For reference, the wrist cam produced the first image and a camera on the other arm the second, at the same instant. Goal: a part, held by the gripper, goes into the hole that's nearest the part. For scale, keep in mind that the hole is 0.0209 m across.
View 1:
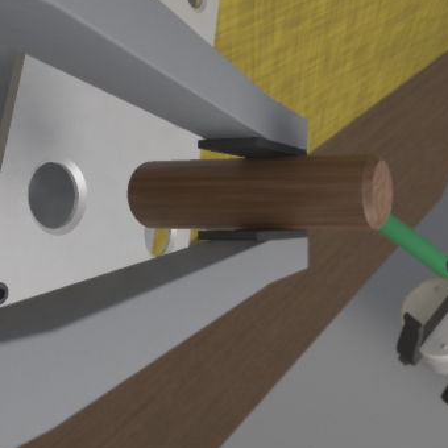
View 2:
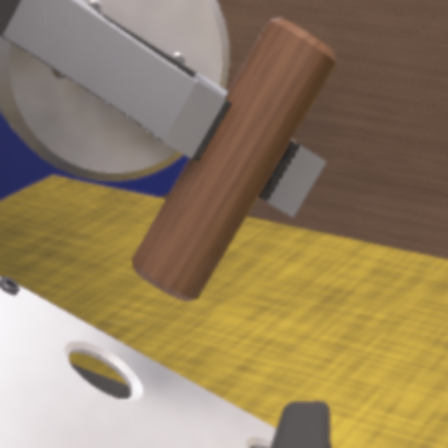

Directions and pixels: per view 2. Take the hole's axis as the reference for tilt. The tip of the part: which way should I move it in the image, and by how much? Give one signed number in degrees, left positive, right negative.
5°
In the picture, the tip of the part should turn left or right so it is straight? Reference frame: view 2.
left
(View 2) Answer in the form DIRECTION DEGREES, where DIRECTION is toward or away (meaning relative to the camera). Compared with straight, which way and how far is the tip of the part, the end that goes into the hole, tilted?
toward 12
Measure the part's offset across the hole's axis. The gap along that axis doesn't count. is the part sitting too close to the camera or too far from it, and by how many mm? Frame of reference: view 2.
too far from the camera, 1.9 mm
